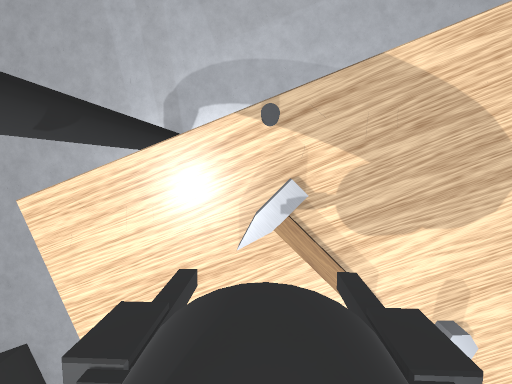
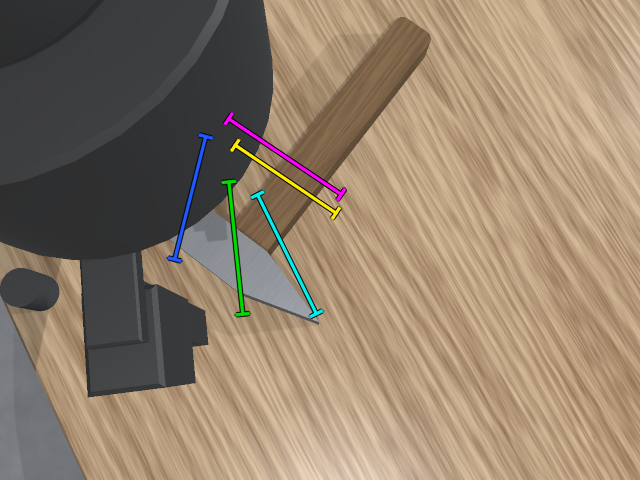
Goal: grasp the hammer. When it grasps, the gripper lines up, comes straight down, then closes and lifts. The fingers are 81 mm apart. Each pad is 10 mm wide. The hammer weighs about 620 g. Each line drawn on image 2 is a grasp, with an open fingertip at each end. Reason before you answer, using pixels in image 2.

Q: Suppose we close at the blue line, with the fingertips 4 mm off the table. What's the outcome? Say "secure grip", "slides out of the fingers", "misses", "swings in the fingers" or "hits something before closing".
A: Open fingertips: [174, 259] and [205, 136]
Way in: clear.
The fingers overlap it by 24 mm from their tips.
They meet a corner or a slope.
That's too steep for friction to hold.
Answer: slides out of the fingers
